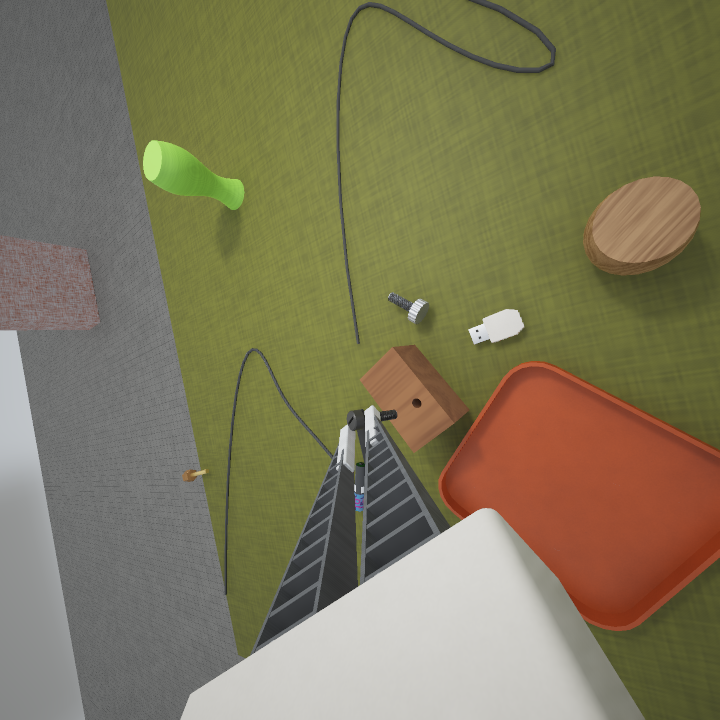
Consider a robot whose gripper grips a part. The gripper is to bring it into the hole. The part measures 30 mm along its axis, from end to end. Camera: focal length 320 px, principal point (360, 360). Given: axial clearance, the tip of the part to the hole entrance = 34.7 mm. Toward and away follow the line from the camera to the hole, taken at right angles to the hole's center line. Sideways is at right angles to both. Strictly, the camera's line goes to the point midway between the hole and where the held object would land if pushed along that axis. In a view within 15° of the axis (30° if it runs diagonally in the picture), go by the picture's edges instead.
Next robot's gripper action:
Tilt the part's back end 14.8° toward the bottom of the picture and 24.8° to the near side, pivoting on its leading end. Then guide it straight in.
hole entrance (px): (416, 403)
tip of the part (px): (394, 414)
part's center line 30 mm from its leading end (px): (351, 420)
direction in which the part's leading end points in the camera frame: [0.87, -0.04, 0.49]
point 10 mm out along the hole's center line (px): (411, 406)
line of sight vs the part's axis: 55.8°
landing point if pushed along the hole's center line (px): (416, 403)
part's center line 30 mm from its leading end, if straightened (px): (369, 426)
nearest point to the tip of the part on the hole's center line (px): (394, 414)
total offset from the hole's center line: 0.0 mm
